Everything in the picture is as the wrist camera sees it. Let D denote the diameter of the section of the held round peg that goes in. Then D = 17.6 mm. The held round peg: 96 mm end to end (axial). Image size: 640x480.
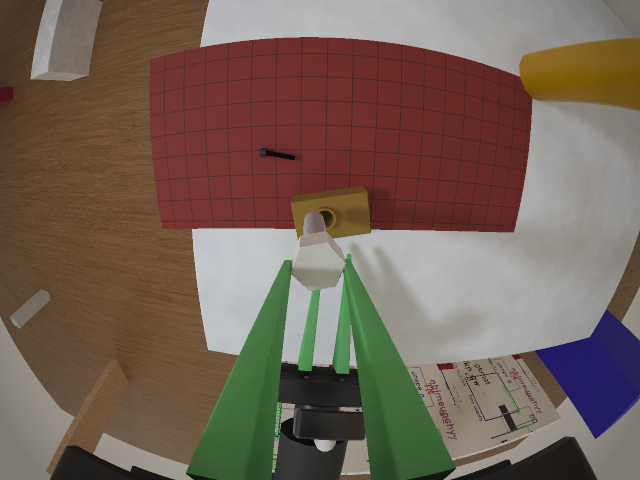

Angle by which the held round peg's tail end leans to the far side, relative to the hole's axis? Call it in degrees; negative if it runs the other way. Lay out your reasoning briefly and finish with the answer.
Leading end at (314, 221)
50 mm back along its center line: (315, 240)
If it were straight, that would be at (313, 244)
The difference has a component of 4.1 px to the near side
At about 1.32 px/mm, that's 4.1 / 1.32 = 3.1 mm
Its tail end leans asin(3.1 / 50) = 4° that way, so its leading end points to the far side
Answer: -4
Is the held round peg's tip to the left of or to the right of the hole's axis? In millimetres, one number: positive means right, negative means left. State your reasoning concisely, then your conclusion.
Leading end at (314, 221), hole at (324, 219)
Gap along the axis ≈ 27.6 mm
Pushed straight in, it lands at (314, 212)
Its miss has a component of 9.9 px left
Scale that way ≈ 1.03 px/mm
Offset = 9.9 / 1.03 = 9.6 mm
Answer: -9.6
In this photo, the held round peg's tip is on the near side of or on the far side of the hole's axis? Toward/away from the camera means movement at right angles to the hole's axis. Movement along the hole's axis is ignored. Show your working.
Leading end at (314, 221), hole at (324, 219)
Gap along the axis ≈ 27.6 mm
Pushed straight in, it lands at (314, 212)
Its miss has a component of 7.8 px to the near side
Scale that way ≈ 0.98 px/mm
Offset = 7.8 / 0.98 = 8.0 mm
Answer: near side
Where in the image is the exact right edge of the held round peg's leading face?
(324, 220)
